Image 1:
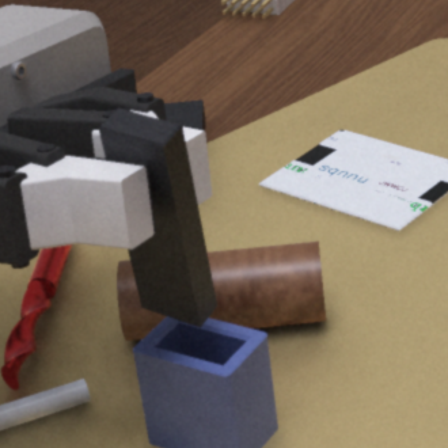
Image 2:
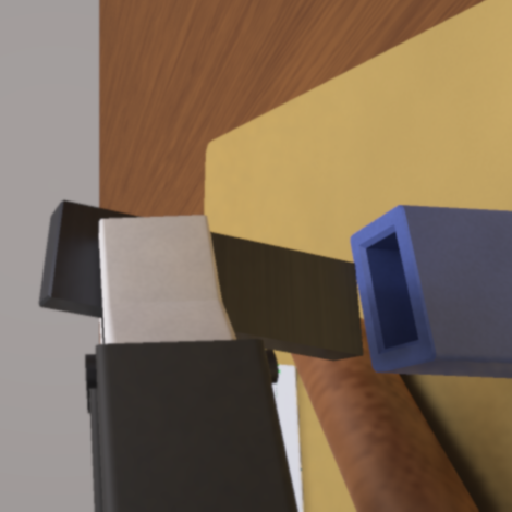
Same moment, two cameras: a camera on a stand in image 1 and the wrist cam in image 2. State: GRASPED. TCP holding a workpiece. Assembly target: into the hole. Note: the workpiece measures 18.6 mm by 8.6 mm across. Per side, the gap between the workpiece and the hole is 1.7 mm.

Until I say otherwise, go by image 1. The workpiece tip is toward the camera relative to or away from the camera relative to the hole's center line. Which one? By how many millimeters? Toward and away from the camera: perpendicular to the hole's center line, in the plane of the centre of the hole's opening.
away, 3 mm

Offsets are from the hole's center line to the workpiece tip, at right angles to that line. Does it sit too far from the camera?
Yes.

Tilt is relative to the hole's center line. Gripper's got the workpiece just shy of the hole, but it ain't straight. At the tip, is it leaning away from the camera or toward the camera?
Away

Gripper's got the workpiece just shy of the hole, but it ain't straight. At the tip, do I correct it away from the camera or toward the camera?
Toward

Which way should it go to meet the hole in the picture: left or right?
Right

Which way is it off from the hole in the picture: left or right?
Left
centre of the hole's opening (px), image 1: x=199, y=341
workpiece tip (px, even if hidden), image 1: x=179, y=308
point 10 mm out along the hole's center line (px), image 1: x=195, y=310
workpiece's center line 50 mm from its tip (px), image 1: x=148, y=166
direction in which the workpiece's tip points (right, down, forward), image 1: [0.08, 0.77, 0.64]
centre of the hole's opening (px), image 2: x=386, y=290
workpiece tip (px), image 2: x=346, y=312
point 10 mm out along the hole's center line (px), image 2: x=339, y=287
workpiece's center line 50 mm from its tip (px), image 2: x=114, y=266
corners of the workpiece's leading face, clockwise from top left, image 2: x=331, y=275, x=355, y=266, x=363, y=353, x=337, y=358
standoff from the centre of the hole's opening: 9 mm
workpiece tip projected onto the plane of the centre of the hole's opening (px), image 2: x=391, y=314
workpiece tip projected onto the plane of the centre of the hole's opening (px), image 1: x=184, y=336
